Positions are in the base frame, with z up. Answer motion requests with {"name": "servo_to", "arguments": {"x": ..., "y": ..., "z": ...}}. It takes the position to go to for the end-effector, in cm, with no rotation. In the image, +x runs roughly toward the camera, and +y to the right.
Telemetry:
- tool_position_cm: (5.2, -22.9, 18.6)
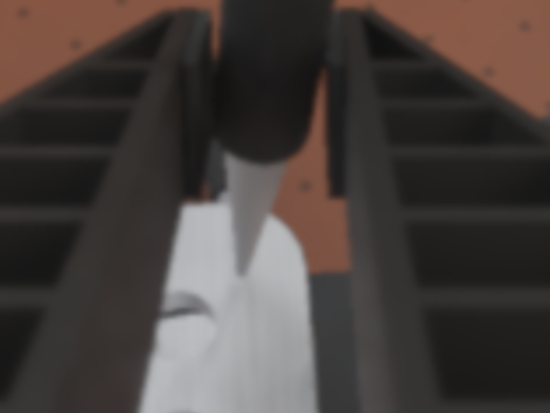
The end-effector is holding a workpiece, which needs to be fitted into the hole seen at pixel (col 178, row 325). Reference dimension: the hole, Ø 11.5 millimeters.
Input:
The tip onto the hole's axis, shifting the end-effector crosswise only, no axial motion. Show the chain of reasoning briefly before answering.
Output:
Now at (5.2, -22.9, 18.6)
Move by (0.7, -1.0, 0.0)
x: 5.2 + 0.7 = 5.9
y: -22.9 - 1.0 = -23.9
z: 18.6 + 0.0 = 18.6
Answer: {"name": "servo_to", "arguments": {"x": 5.9, "y": -23.9, "z": 18.6}}
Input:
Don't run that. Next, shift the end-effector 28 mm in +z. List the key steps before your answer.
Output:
Now at (5.2, -22.9, 18.6)
Move by (0.0, 0.0, 2.8)
x: 5.2 + 0.0 = 5.2
y: -22.9 + 0.0 = -22.9
z: 18.6 + 2.8 = 21.4
Answer: {"name": "servo_to", "arguments": {"x": 5.2, "y": -22.9, "z": 21.4}}
